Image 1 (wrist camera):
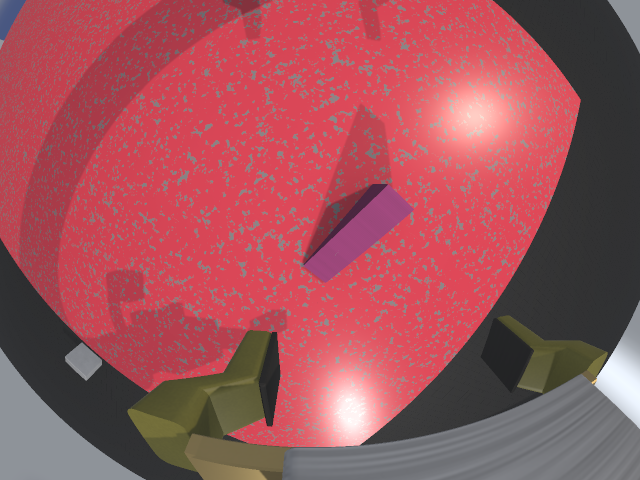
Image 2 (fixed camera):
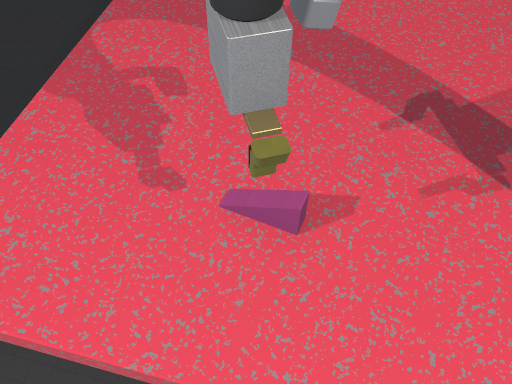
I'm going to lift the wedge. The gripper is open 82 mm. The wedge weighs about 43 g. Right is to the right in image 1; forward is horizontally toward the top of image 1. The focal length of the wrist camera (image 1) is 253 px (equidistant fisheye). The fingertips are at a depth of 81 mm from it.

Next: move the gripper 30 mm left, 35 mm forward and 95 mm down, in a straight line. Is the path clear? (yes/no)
no

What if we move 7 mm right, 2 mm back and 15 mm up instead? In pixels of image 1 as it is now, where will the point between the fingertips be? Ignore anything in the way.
[427, 381]

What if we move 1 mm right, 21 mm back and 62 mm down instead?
[364, 316]
